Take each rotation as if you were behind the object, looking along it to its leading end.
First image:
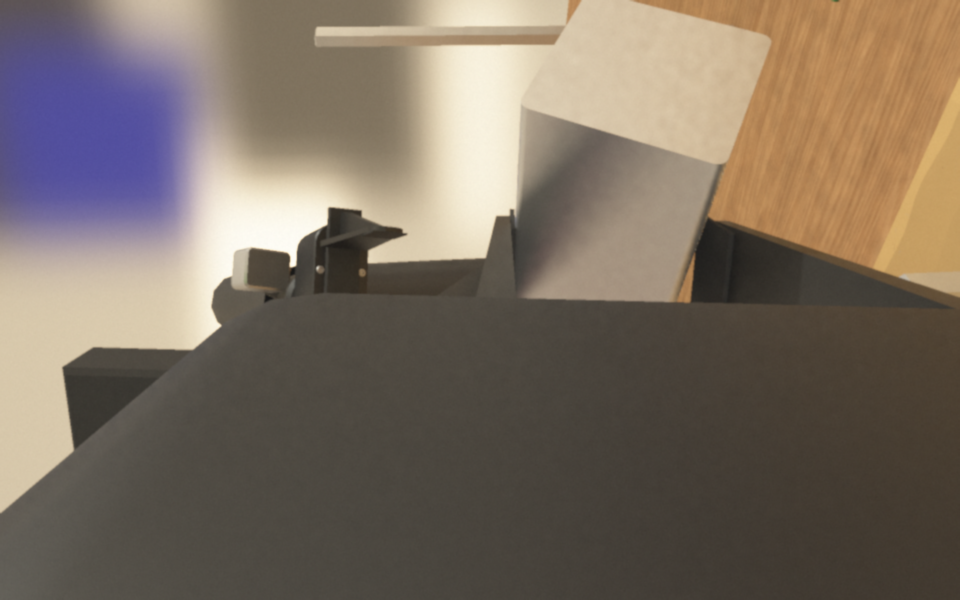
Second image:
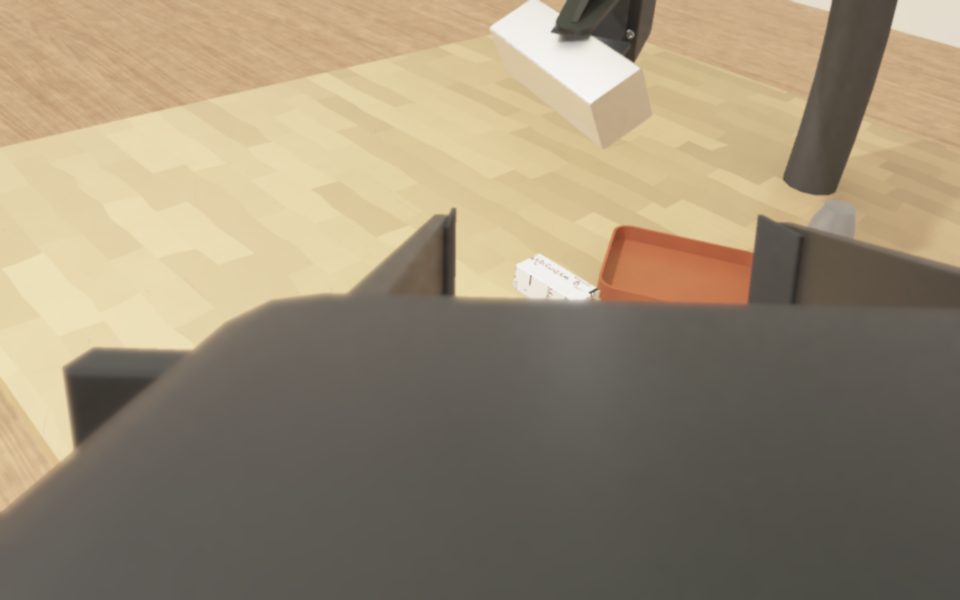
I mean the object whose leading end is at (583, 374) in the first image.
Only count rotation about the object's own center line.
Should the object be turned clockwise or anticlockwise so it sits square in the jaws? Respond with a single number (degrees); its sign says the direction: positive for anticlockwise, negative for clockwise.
22
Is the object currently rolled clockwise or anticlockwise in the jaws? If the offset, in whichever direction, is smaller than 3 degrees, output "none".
Clockwise
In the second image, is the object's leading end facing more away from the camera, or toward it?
Toward
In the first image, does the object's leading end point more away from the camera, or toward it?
Away
